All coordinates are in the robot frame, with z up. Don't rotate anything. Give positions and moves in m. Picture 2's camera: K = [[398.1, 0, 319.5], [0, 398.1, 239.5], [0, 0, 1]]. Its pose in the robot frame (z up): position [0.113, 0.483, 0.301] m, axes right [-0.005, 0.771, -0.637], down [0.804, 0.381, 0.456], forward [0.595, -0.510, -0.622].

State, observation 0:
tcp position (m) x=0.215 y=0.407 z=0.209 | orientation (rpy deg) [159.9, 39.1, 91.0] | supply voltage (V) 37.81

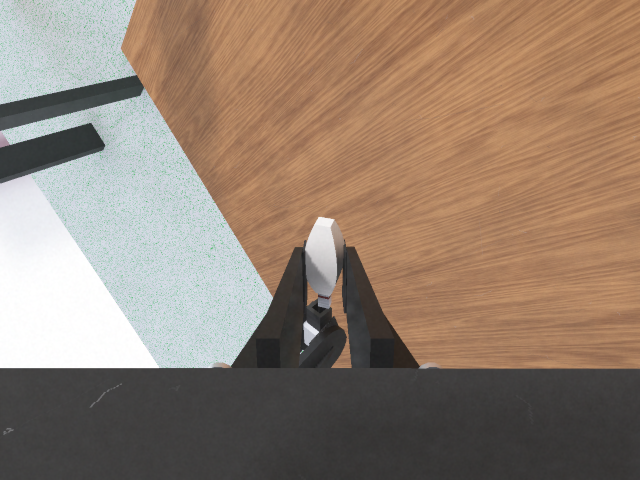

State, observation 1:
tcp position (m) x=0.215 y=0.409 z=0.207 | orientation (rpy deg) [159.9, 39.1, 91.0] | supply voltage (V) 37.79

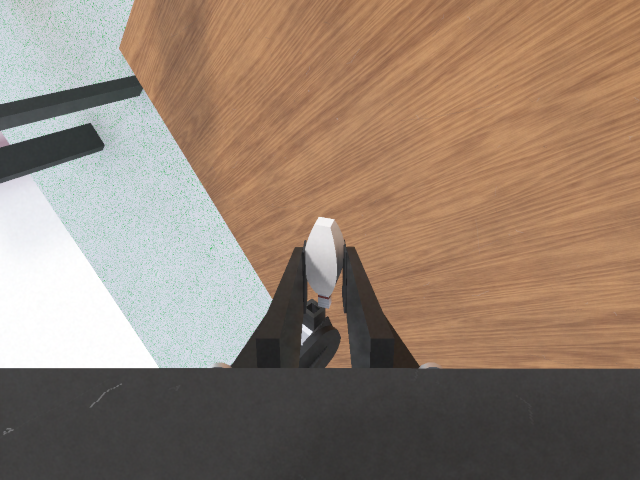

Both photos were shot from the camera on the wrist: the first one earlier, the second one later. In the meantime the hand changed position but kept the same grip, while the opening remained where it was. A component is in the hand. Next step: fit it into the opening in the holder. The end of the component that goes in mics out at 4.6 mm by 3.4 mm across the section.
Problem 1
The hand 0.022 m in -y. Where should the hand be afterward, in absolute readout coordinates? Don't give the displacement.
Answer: x=0.215 y=0.387 z=0.207
